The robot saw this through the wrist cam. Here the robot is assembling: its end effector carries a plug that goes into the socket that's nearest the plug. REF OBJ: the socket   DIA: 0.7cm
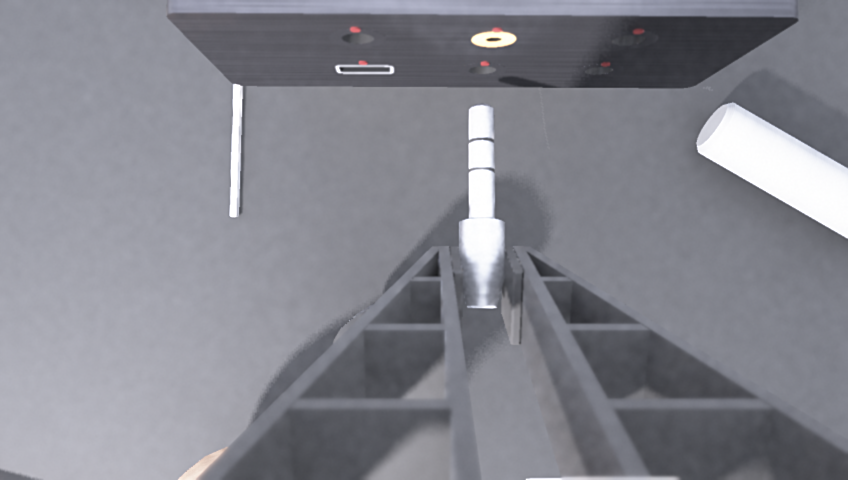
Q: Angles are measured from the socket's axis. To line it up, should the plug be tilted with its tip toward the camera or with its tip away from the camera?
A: Tilt it 7.4° with its tip toward the camera.
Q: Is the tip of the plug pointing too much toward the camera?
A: No
